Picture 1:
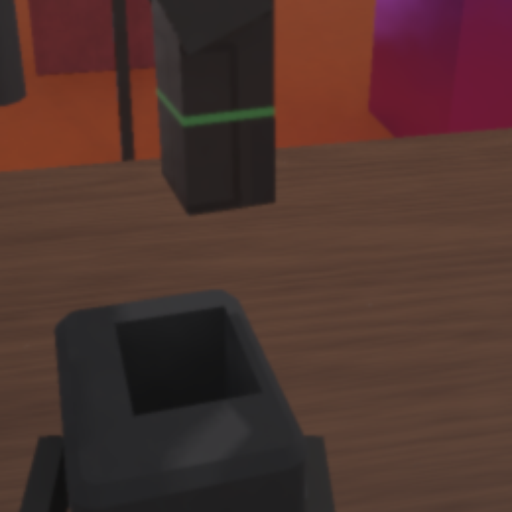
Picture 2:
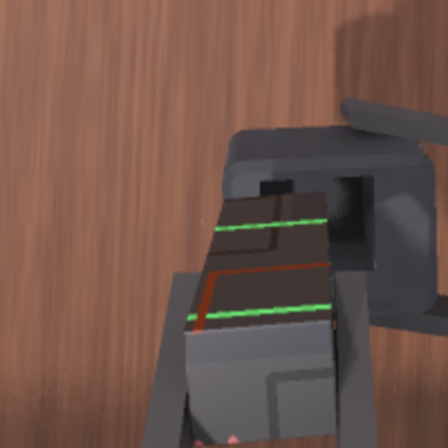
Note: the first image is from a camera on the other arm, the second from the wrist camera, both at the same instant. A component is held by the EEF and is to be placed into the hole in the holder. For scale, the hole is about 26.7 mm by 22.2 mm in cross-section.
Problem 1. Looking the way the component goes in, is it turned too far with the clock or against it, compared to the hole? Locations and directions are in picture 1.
Against it
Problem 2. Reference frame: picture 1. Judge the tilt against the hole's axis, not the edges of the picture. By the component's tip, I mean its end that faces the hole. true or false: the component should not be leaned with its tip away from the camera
false
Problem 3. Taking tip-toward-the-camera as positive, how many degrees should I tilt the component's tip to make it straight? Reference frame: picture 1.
-3 degrees
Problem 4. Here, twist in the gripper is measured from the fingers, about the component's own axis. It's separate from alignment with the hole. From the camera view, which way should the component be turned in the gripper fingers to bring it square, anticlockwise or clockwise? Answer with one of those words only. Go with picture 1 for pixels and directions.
clockwise
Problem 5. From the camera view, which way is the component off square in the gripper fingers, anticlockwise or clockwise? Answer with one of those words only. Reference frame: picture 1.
anticlockwise
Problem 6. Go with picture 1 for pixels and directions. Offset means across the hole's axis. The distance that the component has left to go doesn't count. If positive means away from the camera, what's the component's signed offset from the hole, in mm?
+11.1 mm
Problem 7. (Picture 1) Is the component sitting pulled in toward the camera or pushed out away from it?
Pushed out away from the camera, 11.1 mm.
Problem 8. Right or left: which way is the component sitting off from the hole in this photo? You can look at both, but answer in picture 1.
right
